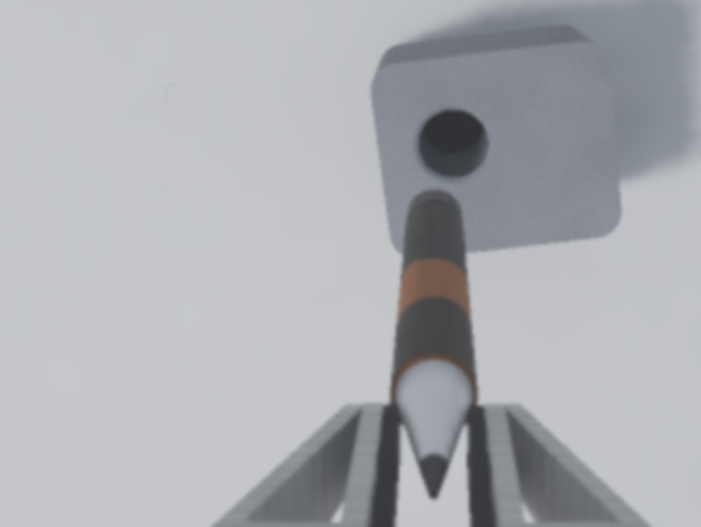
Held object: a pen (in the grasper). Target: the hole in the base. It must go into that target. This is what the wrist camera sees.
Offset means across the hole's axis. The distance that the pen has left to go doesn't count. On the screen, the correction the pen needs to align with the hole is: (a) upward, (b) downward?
(b) downward
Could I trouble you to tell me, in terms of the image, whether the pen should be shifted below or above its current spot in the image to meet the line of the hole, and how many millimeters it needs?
Below, 1 mm
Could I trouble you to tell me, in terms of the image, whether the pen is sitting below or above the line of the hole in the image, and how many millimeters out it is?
Above, 1 mm
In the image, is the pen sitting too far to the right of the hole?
No
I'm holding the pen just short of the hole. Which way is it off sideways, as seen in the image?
Left.
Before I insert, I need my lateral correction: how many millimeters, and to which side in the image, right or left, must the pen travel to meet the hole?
4 mm, right
